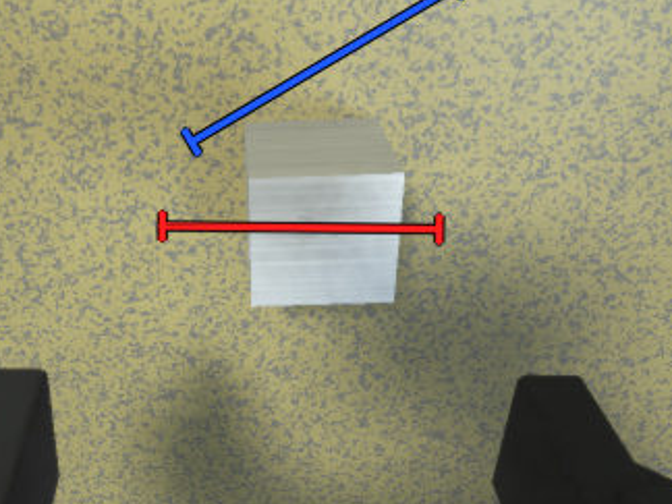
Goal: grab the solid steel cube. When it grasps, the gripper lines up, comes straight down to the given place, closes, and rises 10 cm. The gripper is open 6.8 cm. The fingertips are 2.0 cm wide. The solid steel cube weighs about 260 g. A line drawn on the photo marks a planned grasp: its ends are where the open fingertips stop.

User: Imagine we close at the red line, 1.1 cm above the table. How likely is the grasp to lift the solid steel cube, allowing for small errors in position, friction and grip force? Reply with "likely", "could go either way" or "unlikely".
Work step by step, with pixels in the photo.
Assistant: Open fingertips: [162, 226] and [439, 229]
Way in: clear.
The fingers overlap it by 2.1 cm from their tips.
Width at the pads: 3.2 cm
Once gripped, the pads press on it head-on.
Weight: about 260 g
Center of mass: [316, 208], 1.0 cm horizontally from the middle of where it's gripped
The pads can hold that.
Answer: likely
